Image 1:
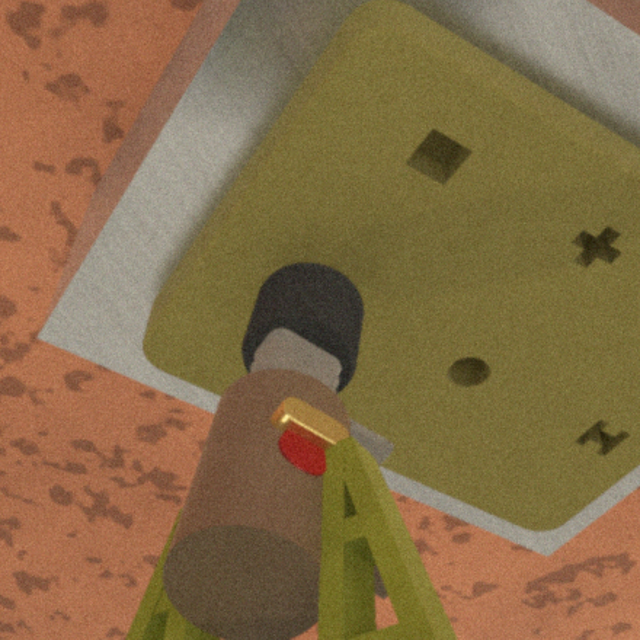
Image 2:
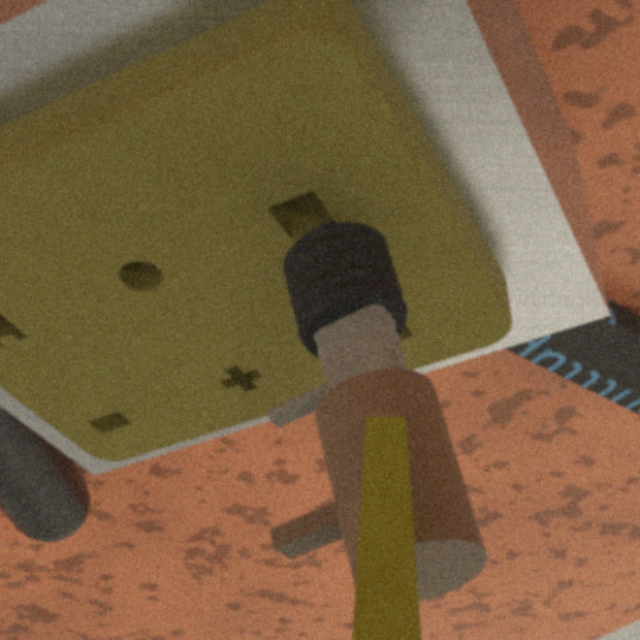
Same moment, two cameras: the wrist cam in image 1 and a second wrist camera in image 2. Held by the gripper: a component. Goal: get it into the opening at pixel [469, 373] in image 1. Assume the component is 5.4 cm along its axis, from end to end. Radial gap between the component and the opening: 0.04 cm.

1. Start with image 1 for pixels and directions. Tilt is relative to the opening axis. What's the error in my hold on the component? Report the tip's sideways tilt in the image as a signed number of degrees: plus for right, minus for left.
4°
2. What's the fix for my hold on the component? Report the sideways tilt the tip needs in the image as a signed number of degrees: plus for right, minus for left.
-4°
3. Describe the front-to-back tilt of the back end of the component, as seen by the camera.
Leaning toward the camera
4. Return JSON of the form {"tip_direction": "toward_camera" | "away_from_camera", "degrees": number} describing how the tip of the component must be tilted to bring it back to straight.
{"tip_direction": "toward_camera", "degrees": 9}
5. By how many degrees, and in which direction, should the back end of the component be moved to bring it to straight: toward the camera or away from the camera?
9°, away from the camera
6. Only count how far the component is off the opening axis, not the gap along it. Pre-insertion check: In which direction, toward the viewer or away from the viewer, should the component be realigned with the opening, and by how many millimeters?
Away from the viewer, 20 mm
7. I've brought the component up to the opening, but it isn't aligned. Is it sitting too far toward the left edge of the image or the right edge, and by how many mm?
The left edge, 22 mm
